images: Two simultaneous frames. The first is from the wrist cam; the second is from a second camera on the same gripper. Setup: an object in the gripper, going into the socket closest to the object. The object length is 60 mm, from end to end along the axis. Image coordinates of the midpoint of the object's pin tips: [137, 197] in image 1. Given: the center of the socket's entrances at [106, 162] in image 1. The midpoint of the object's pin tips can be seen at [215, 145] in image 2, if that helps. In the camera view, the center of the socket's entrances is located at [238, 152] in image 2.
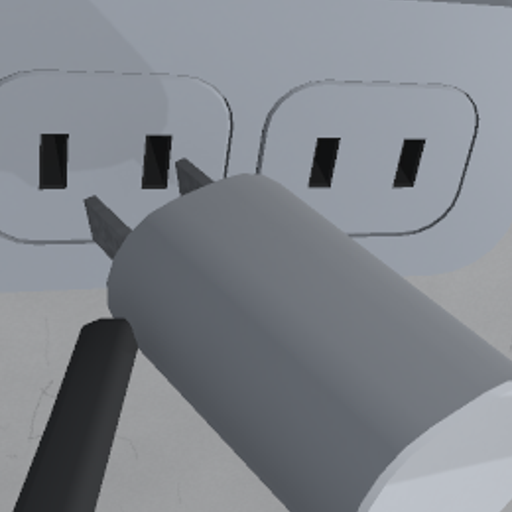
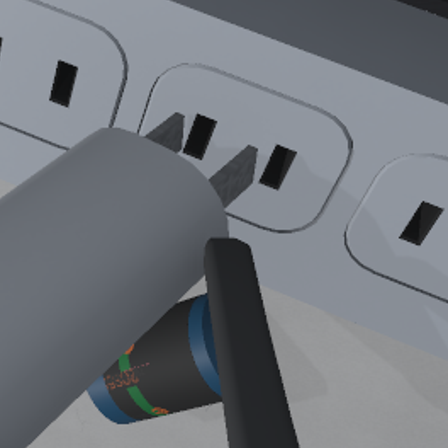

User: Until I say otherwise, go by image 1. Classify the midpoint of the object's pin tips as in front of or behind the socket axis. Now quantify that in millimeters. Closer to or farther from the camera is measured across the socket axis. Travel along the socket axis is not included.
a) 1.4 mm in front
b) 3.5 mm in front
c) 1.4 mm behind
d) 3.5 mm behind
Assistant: d
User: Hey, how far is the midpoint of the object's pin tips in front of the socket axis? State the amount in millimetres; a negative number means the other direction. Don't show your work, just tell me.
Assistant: -3.5
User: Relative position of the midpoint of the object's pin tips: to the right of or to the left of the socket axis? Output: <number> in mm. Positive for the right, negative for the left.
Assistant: 2.8
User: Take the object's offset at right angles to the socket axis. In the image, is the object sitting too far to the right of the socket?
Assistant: Yes
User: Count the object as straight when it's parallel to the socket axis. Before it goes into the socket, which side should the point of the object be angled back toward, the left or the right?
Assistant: It should be angled back toward the right.
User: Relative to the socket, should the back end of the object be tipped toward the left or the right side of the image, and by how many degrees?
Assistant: Toward the left side, 20.9 degrees
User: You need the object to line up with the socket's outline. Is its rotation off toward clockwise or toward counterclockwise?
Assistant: It's off toward counterclockwise.
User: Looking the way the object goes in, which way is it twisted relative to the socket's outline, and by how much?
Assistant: Counterclockwise, 12.7°
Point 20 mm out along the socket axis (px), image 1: [128, 256]
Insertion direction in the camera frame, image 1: [-0.32, -0.60, 0.73]
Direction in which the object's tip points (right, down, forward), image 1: [-0.64, -0.48, 0.60]
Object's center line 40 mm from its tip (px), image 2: [33, 297]
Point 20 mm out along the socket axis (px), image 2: [208, 236]
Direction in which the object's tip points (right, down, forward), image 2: [0.64, -0.49, 0.59]
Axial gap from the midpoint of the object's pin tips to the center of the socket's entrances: 4.0 mm
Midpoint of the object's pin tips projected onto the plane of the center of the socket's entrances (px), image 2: [221, 130]
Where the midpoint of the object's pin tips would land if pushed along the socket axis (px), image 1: [133, 179]
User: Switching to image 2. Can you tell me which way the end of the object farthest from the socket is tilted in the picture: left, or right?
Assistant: Left
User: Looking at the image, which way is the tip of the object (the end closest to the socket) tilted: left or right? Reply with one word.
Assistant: right
